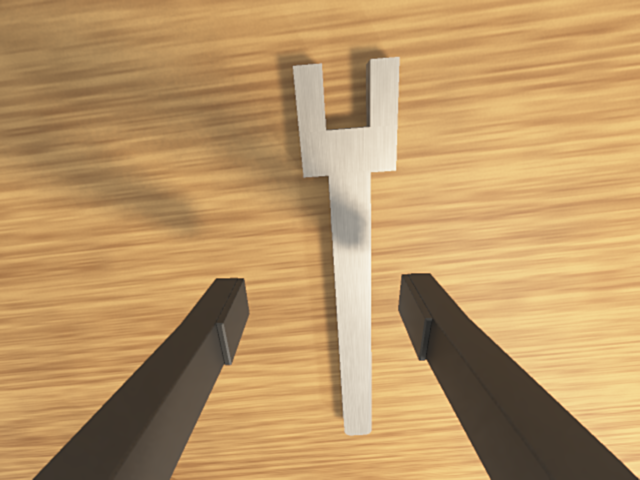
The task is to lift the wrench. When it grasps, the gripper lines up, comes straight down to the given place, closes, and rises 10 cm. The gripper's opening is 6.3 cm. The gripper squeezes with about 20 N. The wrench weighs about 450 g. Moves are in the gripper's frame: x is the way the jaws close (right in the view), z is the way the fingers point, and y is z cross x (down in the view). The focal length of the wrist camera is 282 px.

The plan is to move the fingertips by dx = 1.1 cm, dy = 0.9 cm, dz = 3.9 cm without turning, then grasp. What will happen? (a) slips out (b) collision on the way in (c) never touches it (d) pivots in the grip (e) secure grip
e

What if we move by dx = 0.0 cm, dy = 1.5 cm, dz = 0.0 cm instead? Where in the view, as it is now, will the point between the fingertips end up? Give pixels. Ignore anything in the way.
(325, 323)

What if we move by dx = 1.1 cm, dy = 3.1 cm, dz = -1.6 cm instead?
(352, 378)

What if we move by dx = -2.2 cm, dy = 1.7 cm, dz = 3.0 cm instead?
(282, 289)

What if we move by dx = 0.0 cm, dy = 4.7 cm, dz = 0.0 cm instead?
(325, 376)

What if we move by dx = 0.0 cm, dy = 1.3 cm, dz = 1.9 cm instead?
(322, 293)

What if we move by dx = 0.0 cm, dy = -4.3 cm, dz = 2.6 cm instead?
(320, 178)

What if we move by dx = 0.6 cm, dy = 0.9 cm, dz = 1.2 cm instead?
(336, 294)
